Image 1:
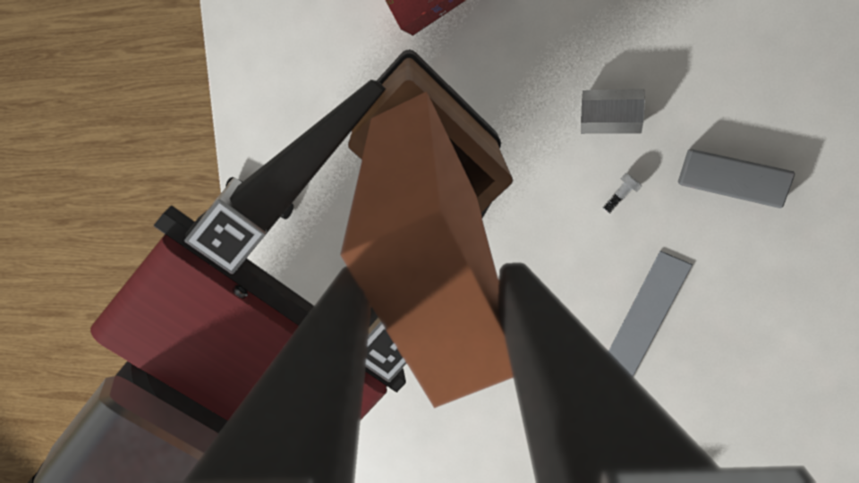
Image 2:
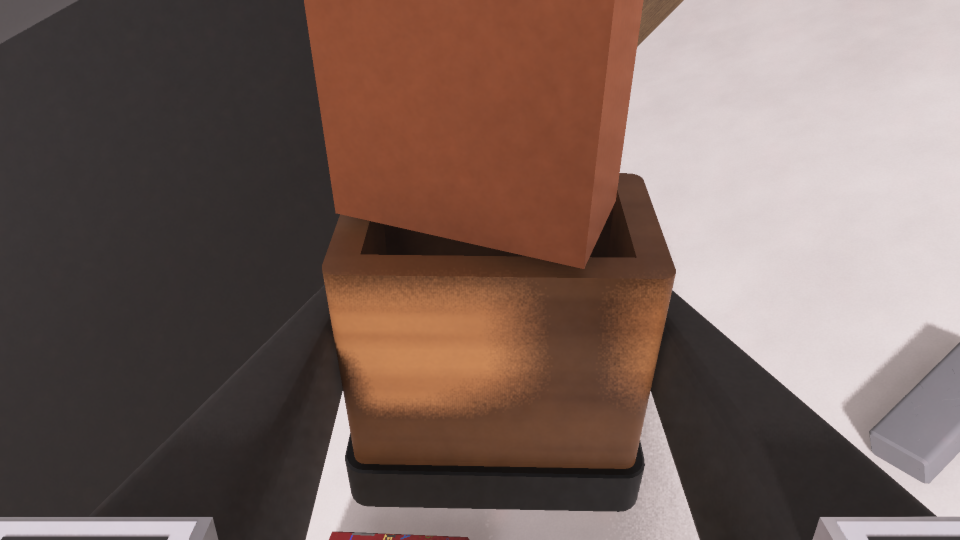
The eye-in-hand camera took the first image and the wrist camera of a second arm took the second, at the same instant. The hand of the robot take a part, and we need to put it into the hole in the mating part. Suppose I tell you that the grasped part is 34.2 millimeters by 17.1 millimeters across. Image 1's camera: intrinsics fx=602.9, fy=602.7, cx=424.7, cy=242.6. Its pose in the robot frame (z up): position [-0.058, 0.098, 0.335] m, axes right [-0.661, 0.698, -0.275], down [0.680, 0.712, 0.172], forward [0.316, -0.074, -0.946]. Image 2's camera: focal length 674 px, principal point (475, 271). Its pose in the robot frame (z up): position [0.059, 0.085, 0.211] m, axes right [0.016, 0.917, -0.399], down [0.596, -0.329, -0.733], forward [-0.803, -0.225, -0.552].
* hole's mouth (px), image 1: (431, 163)
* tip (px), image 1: (425, 158)
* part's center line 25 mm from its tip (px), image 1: (427, 189)
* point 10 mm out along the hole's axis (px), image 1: (433, 174)
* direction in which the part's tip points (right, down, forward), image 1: [-0.02, -0.44, 0.90]
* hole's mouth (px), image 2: (497, 218)
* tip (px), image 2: (477, 206)
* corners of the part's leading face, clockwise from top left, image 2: (335, 213), (394, 158), (615, 200), (583, 269)
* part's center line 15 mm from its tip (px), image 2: (477, 101)
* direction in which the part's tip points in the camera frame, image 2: [0.00, 0.80, 0.60]
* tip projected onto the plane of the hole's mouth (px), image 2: (477, 217)
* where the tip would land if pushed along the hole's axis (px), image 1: (425, 156)
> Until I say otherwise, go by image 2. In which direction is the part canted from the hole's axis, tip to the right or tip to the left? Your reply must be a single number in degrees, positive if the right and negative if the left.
0
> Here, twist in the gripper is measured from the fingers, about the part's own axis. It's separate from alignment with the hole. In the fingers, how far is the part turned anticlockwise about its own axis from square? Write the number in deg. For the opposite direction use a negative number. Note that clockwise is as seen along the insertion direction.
25
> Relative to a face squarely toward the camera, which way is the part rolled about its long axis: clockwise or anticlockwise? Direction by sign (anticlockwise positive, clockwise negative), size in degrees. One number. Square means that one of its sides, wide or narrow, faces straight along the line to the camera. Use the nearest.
-22
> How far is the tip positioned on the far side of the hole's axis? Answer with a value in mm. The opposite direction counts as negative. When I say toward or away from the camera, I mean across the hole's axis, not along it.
0
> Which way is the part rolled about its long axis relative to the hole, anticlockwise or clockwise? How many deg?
clockwise, 21°
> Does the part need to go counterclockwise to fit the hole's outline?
Yes
